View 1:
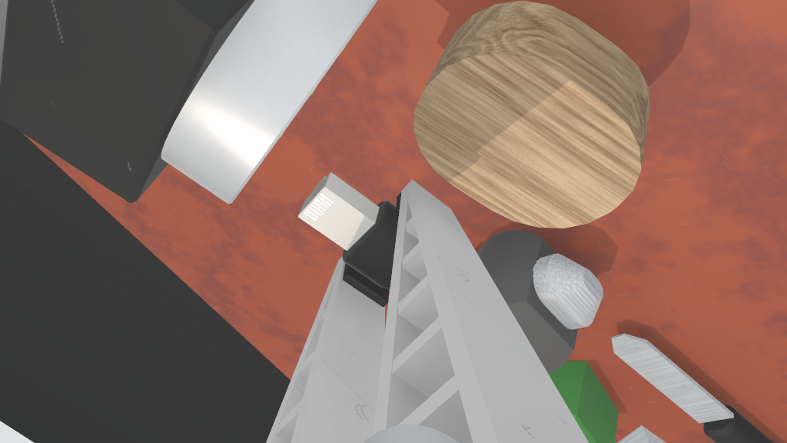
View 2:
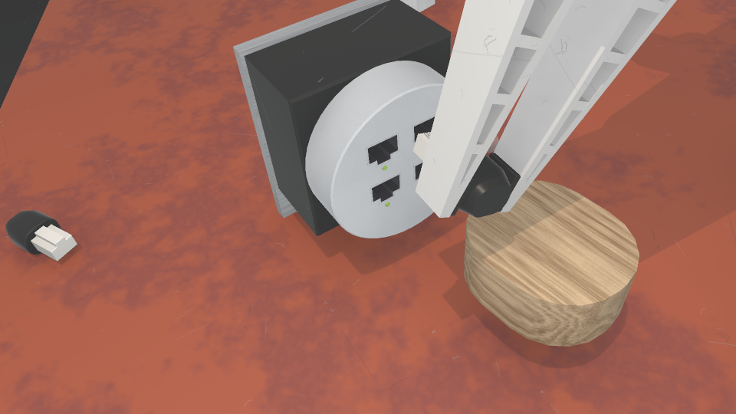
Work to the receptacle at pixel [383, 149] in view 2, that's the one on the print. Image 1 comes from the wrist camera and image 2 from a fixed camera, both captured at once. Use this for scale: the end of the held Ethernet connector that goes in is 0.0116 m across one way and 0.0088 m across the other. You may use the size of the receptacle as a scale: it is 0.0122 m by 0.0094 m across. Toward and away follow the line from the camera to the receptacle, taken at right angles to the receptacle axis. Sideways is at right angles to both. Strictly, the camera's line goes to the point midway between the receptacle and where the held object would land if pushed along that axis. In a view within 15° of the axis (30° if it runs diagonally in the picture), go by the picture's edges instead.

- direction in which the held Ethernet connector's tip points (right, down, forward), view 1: [-0.78, -0.57, -0.28]
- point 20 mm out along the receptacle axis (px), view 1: (330, 200)

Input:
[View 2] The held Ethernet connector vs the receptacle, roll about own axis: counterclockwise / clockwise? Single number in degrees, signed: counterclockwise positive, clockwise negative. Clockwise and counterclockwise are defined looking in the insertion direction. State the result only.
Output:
-17
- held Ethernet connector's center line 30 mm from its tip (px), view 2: (485, 194)
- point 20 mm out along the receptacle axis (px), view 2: (416, 180)
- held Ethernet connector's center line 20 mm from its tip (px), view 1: (379, 240)

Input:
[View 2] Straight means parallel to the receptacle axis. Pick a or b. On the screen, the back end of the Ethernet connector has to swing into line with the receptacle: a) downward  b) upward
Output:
b

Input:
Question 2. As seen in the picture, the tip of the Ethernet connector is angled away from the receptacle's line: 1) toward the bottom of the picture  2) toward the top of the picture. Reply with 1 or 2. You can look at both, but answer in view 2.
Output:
2
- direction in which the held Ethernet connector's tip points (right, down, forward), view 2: [-0.50, -0.62, 0.61]
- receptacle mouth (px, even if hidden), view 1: (266, 154)
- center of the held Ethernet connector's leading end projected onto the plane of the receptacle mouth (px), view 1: (263, 158)
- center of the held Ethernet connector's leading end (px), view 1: (313, 194)
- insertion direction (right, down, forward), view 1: [-0.79, -0.57, -0.22]
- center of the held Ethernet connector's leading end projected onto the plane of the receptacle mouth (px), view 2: (404, 119)
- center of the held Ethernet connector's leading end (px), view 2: (429, 139)

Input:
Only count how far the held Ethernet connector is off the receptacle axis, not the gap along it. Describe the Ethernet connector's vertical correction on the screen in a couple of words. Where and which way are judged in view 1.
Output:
Move it up

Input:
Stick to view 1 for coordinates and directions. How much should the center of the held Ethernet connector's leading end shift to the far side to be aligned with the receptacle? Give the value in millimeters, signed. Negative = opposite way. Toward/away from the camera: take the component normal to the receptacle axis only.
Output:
12.8

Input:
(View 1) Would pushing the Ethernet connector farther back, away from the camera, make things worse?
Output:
No
